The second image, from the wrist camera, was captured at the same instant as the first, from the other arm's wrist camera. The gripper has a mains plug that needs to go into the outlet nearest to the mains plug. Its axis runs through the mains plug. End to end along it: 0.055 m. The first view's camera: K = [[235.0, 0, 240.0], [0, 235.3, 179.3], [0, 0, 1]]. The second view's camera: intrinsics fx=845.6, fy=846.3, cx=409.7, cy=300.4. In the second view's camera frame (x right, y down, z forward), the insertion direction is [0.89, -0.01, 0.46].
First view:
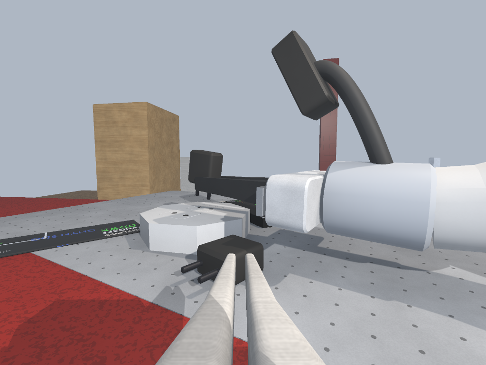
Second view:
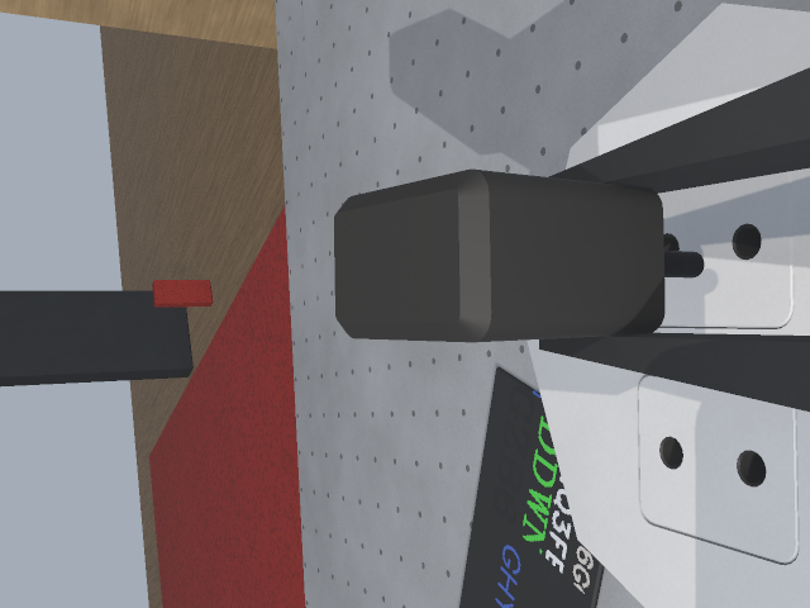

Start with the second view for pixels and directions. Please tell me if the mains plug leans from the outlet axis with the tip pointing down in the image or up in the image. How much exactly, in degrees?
down, 1°
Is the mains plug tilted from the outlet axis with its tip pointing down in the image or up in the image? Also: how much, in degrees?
down, 1°
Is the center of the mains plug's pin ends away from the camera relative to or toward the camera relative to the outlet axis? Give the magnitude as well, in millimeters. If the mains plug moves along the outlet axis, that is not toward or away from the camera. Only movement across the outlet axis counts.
toward, 0.3 mm
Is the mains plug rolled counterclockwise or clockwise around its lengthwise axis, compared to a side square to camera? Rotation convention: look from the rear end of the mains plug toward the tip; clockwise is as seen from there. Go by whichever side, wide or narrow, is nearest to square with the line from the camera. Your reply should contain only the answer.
counterclockwise
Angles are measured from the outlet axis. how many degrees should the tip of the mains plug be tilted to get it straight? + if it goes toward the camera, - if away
+8°
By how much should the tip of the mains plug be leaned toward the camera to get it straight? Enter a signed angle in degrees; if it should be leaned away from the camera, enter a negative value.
8°
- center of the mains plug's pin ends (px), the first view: (202, 197)
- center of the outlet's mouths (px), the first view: (205, 207)
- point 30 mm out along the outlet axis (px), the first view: (204, 183)
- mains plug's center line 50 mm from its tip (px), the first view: (206, 156)
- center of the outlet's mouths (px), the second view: (704, 245)
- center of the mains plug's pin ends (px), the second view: (649, 267)
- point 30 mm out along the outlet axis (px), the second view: (574, 242)
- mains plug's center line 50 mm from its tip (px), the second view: (421, 262)
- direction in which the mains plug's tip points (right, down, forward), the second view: [0.81, -0.01, 0.58]
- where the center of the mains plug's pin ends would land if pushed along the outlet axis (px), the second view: (704, 268)
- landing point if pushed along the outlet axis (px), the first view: (202, 208)
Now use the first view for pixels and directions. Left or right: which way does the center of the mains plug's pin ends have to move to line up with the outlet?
right
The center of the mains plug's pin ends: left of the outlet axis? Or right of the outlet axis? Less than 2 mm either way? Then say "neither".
left
